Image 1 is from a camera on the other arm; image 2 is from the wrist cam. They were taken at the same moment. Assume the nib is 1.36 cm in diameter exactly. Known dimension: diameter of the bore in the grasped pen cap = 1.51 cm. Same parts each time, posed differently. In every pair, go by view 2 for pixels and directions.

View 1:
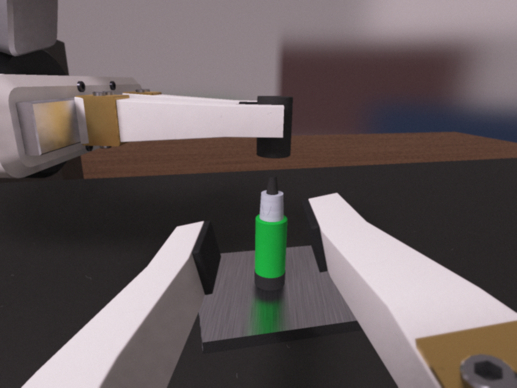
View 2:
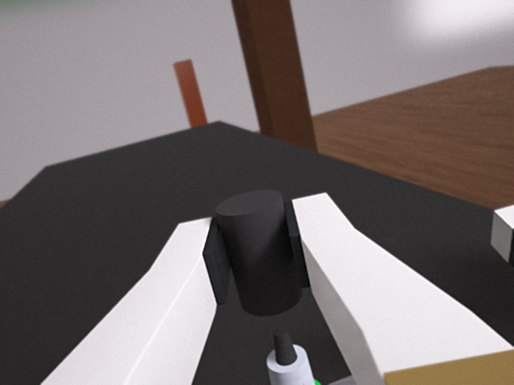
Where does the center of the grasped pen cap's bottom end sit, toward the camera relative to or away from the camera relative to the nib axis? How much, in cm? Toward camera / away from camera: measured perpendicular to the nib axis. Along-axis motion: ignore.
0.00 cm
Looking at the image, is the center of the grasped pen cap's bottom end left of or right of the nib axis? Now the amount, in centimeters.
0.00 cm
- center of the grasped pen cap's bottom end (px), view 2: (271, 297)
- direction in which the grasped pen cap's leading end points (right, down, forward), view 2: [0.22, 0.93, 0.29]

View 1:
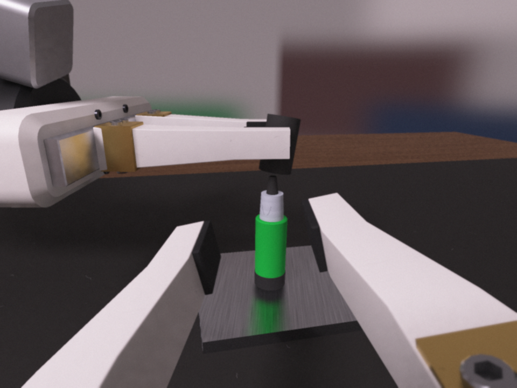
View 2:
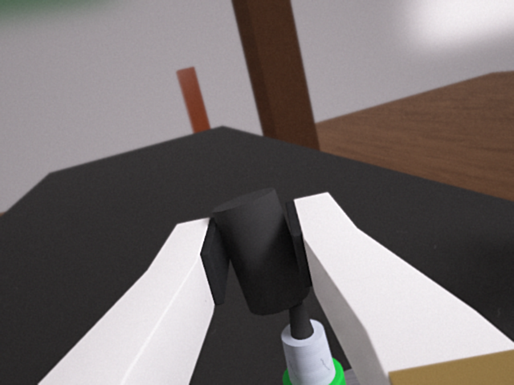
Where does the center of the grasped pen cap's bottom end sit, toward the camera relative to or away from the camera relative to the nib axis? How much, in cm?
away, 0.13 cm
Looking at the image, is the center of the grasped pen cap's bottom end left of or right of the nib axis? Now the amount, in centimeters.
left, 0.39 cm
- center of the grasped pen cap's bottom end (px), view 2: (279, 298)
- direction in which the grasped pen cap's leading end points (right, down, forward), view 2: [0.34, 0.93, 0.13]
